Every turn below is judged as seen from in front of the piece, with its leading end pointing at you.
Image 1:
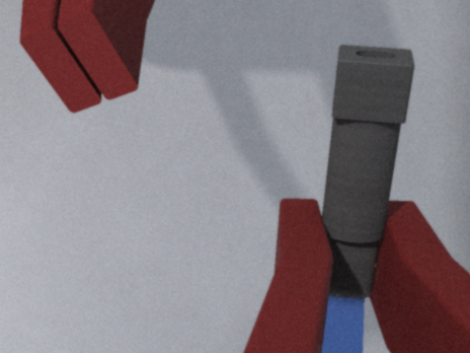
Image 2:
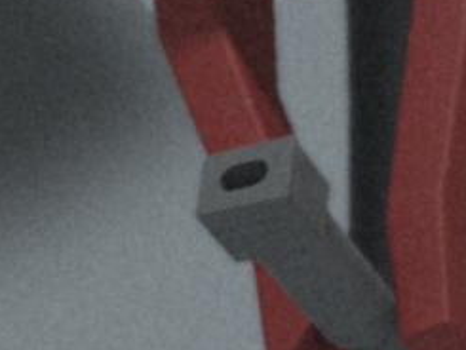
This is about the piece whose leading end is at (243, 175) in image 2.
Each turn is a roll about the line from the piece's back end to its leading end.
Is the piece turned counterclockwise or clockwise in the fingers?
Clockwise
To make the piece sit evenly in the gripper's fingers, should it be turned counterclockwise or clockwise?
Counterclockwise
